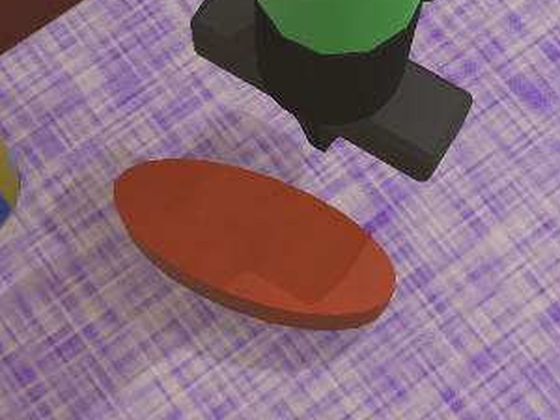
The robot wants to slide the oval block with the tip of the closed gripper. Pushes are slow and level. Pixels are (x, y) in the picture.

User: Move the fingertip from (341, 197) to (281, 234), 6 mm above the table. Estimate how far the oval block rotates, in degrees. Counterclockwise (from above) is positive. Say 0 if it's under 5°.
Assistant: 0
